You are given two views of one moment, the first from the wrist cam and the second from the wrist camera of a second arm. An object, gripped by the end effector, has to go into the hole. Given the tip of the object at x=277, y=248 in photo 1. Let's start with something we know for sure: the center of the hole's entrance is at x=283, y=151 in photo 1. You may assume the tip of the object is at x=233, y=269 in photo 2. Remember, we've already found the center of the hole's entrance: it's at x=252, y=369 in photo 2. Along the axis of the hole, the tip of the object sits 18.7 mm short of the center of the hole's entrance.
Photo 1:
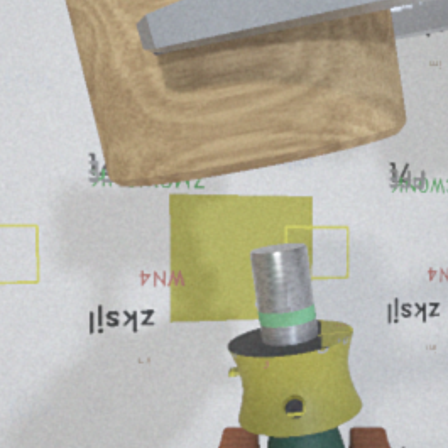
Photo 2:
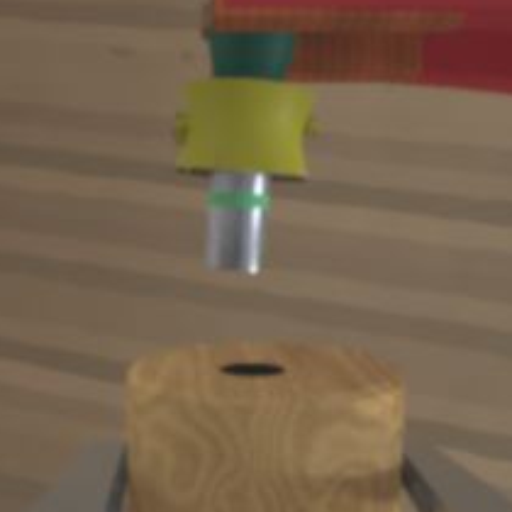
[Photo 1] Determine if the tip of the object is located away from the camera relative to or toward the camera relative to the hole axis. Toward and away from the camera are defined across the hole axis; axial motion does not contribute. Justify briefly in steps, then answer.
Photo 1: tip at x=277, y=248, hole at x=283, y=151
Photo 2: tip at x=233, y=269, hole at x=252, y=369
Let g be the gap along the axis, d the offset away from photo 1's camera, and s the offset to the right in photo 1
s ≈ -4.4 mm
In photo 1 it looks 18.4 mm out along the axis: 1.0 g - 0.07 d = 18.4
In photo 2 it looks -3.9 mm across the axis (right is positive): -1.0 d + 0.01 s = -3.9
Solving: g = 18.7 mm, d = 3.9 mm
=> Away
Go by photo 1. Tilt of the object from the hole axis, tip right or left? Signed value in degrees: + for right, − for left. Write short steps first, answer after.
Tip at x=277, y=248
30 mm back along its center line: x=297, y=392
If it were straight, that would be at x=305, y=387
The difference has a component of 7.9 px left
At about 4.87 px/mm, that's 7.9 / 4.87 = 1.6 mm
Its tail end leans asin(1.6 / 30) = 3° that way, so its tip points right
=> 3
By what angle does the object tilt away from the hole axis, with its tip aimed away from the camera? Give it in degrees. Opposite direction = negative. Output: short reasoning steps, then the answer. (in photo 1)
Tip at x=277, y=248
30 mm back along its center line: x=297, y=392
If it were straight, that would be at x=305, y=387
The difference has a component of 4.5 px toward the camera
At about 2.01 px/mm, that's 4.5 / 2.01 = 2.2 mm
Its tail end leans asin(2.2 / 30) = 4° that way, so its tip points away from the camera
=> 4
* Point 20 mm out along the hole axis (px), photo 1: x=302, y=254
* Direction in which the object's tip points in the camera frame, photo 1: [-0.13, -0.98, -0.14]
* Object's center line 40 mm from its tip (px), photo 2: x=250, y=58
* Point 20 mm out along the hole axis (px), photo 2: x=253, y=265
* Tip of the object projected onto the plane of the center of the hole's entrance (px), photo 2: x=232, y=364
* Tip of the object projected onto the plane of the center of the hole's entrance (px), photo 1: x=259, y=154
